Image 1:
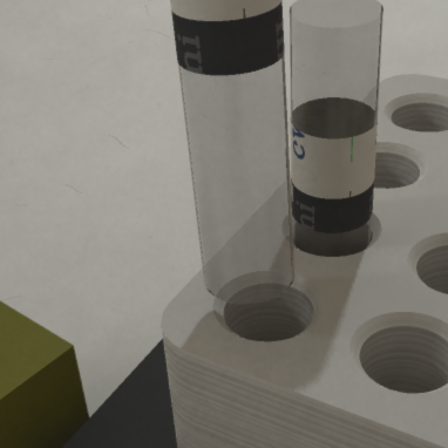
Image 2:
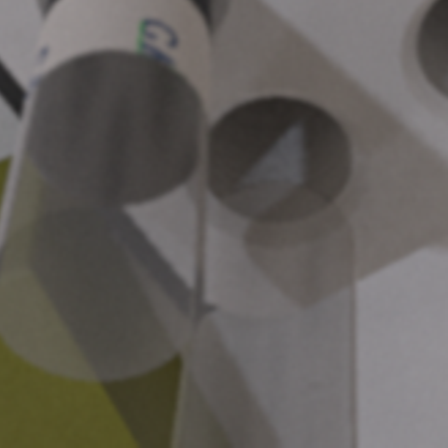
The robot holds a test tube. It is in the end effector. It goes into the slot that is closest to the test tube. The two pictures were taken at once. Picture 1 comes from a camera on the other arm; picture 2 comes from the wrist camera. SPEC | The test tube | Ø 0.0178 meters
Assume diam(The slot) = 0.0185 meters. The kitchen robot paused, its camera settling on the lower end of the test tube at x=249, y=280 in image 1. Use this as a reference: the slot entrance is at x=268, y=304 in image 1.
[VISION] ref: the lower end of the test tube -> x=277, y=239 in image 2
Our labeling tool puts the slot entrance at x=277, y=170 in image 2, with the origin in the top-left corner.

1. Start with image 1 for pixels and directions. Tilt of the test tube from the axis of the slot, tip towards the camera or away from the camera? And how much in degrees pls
towards, 4°

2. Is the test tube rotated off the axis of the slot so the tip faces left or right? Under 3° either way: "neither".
neither

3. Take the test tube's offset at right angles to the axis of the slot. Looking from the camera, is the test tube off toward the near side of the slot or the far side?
Near side

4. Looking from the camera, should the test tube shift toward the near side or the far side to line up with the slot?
Far side

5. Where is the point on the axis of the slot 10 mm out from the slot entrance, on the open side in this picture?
x=266, y=265

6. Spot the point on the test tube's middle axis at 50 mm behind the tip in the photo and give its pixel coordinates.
x=228, y=32

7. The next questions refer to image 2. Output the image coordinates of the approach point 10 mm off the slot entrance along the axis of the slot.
x=279, y=225

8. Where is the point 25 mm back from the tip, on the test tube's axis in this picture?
x=268, y=402

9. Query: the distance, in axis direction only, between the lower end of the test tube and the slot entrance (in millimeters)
8 mm

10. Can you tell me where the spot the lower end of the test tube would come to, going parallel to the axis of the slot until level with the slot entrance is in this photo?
x=276, y=197

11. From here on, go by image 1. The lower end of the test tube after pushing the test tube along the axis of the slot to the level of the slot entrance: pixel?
x=251, y=310

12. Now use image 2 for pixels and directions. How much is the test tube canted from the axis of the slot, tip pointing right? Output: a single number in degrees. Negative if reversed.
4

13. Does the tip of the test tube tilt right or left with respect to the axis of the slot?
right
